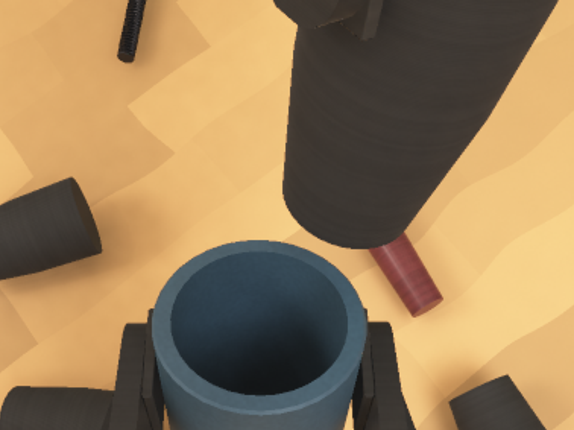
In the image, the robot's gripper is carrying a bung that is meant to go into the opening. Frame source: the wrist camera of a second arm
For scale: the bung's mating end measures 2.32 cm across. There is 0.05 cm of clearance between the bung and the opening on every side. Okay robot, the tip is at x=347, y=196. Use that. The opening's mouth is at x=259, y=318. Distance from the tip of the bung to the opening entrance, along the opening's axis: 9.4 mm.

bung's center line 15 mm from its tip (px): x=380, y=108
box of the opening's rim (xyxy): [170, 251, 347, 395]
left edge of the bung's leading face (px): x=282, y=183
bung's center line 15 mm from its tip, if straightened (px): x=362, y=103
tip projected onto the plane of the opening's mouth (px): x=340, y=242
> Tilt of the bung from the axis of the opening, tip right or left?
left
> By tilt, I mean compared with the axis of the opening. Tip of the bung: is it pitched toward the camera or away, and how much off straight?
Away, 2°
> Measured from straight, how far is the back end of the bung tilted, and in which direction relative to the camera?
2°, toward the camera
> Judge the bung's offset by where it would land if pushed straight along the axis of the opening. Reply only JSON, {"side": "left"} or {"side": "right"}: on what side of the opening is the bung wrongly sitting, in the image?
{"side": "right"}
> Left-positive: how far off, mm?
-10.3 mm
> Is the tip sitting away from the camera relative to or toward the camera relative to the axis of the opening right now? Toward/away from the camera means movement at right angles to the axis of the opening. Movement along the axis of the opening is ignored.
away
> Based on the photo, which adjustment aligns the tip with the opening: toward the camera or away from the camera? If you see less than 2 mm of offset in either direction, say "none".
toward
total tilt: 8°
